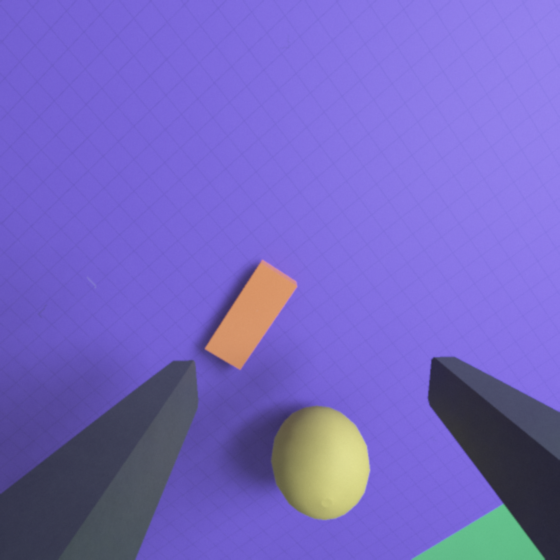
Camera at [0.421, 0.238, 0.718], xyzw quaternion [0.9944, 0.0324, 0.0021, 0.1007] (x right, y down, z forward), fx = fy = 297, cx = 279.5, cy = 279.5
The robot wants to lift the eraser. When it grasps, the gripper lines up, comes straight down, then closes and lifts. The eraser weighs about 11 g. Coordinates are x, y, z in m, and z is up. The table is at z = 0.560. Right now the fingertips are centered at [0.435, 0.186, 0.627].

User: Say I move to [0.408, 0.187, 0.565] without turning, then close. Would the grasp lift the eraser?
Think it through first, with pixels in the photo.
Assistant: Open fingertips: [178, 315] and [323, 312]
Their height above the table: 0.005 m
Way in: clear.
The fingers overlap it by 0.007 m from their tips.
Width at the pads: 0.037 m
Once gripped, the pads press on it head-on.
Weight: about 11 g
Center of mass: [251, 314], 0.000 m horizontally from the middle of where it's gripped
The pads can hold that.
Answer: Yes
